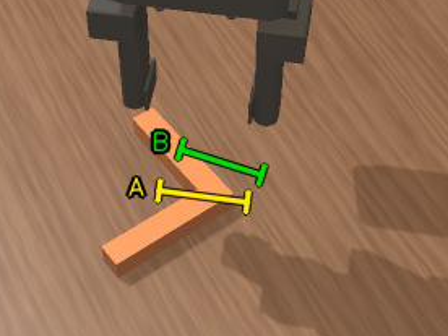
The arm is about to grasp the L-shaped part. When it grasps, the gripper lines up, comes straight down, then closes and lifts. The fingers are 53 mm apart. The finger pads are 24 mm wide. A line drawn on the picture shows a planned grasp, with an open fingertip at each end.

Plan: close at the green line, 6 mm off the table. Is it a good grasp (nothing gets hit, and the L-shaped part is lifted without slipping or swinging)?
No
